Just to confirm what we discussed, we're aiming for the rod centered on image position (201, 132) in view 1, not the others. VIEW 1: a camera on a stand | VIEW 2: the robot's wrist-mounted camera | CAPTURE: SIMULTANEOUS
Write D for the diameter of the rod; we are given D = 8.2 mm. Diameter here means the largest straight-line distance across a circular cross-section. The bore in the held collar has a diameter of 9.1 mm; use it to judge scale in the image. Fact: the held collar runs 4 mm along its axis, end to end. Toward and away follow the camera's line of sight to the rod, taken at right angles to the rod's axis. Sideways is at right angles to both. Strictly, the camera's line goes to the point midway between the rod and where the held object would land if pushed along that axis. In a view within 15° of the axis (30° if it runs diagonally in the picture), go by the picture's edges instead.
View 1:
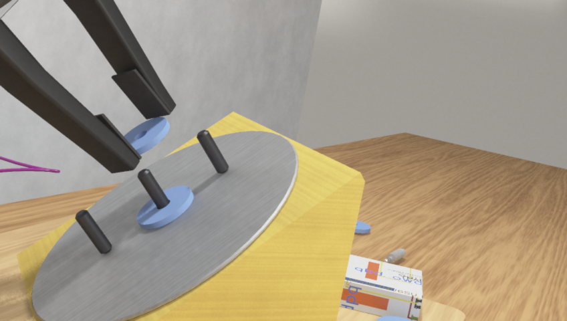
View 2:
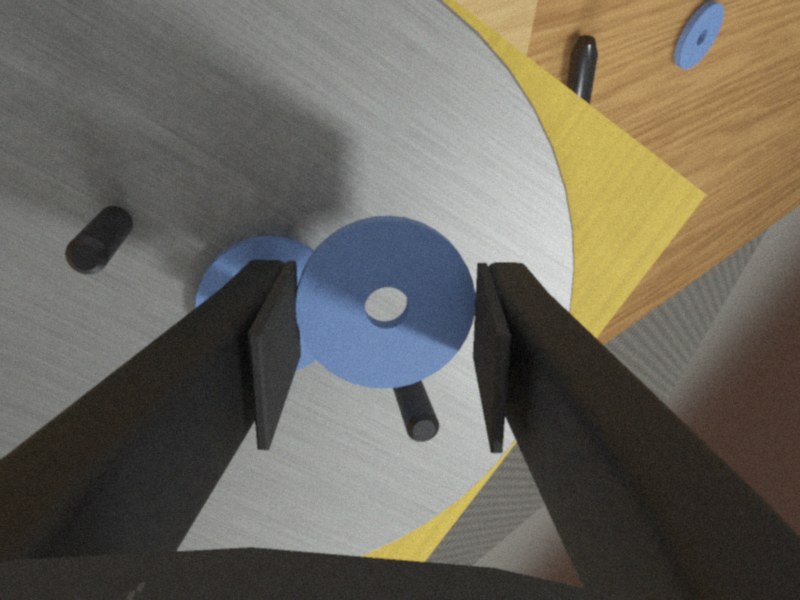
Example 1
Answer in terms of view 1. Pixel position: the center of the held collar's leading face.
(144, 140)
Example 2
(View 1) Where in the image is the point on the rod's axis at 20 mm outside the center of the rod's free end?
(185, 104)
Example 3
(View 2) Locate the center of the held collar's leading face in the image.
(385, 300)
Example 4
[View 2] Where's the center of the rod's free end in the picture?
(424, 430)
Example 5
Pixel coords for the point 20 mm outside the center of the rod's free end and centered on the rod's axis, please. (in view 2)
(441, 479)
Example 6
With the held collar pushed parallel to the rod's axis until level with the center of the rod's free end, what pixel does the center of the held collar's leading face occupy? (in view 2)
(380, 289)
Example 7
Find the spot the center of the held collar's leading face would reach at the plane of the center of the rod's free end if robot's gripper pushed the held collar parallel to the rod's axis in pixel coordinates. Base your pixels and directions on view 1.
(150, 149)
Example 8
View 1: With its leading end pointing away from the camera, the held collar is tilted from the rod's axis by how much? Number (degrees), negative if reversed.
2
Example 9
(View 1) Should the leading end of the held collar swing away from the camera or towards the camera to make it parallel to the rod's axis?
Towards
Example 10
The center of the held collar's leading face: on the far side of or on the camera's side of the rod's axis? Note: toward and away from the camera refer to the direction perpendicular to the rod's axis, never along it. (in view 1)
Far side
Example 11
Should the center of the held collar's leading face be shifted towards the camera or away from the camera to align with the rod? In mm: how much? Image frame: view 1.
Towards, 20.6 mm
